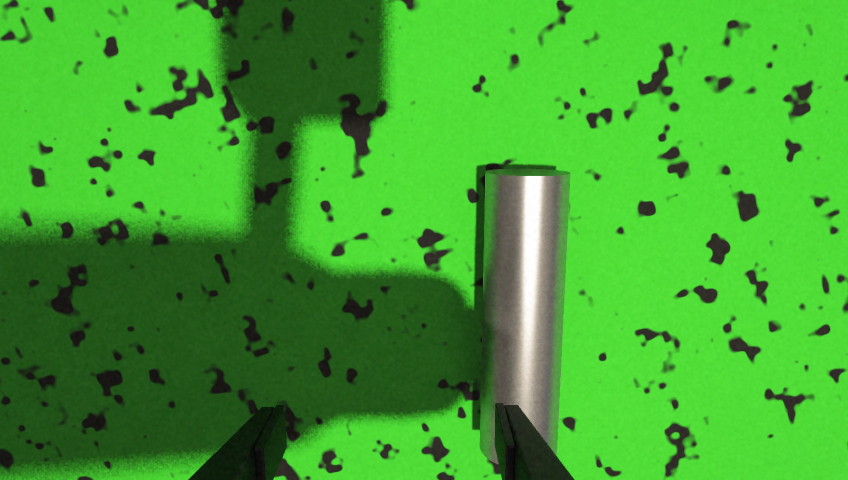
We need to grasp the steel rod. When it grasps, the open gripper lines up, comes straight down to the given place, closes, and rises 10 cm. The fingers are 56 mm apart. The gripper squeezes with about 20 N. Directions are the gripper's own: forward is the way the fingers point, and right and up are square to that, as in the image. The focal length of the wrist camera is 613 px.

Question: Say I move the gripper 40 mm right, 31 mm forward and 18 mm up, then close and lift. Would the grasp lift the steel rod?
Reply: No.

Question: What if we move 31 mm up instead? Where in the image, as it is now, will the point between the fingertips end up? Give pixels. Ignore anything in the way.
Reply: (387, 315)

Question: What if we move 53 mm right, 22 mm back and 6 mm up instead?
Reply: (615, 445)
